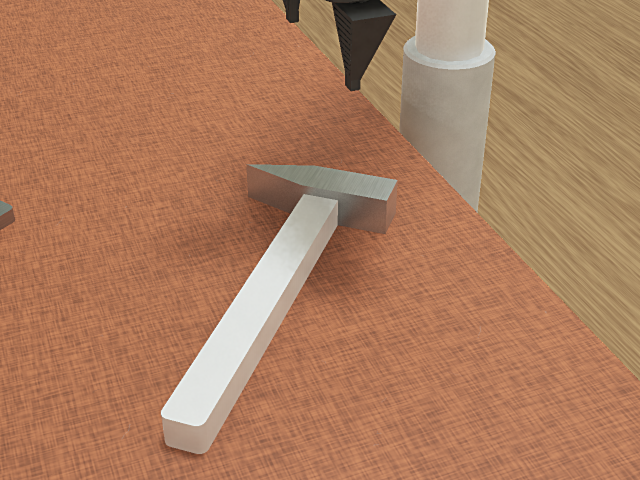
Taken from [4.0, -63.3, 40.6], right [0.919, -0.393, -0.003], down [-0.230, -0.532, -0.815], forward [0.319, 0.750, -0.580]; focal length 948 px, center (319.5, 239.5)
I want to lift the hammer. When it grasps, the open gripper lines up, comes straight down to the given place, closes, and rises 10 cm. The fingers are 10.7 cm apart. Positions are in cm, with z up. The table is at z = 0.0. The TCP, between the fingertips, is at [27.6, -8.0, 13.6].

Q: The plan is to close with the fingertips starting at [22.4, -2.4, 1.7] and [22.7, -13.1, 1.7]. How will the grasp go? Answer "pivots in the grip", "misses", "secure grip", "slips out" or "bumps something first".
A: bumps something first
